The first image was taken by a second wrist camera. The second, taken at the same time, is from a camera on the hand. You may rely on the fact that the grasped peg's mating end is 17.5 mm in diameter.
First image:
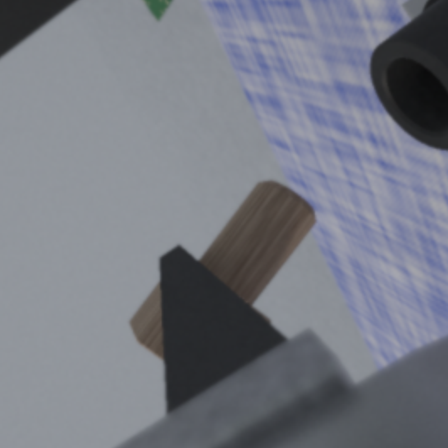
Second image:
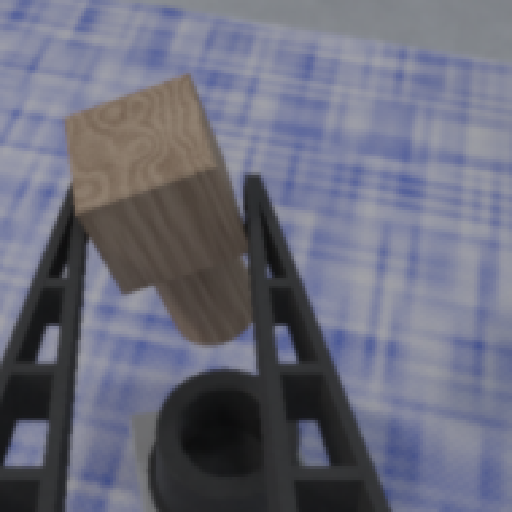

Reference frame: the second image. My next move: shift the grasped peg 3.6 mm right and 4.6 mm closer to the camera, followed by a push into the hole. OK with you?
Not yet. Swing the grasped peg's rear end 17° right and 3° farther from the camera, pivoting on its leading end. Then make that move, and slide it straight in.

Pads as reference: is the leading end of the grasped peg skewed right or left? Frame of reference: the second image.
right
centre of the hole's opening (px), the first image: [416, 97]
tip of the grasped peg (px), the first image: [291, 196]
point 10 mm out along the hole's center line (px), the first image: [383, 122]
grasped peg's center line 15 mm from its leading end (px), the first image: [254, 244]
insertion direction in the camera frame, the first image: [0.81, -0.59, -0.03]
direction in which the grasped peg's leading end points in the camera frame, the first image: [0.59, -0.80, -0.09]
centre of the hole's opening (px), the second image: [227, 429]
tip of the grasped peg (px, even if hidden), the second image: [218, 313]
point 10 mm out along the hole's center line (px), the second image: [229, 405]
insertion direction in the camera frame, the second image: [0.00, 0.72, 0.69]
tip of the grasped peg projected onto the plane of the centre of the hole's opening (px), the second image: [212, 409]
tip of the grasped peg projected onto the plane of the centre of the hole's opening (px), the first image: [409, 109]

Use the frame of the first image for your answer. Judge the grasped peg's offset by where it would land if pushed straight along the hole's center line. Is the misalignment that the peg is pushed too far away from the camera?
Yes

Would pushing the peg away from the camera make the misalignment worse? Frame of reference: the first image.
Yes
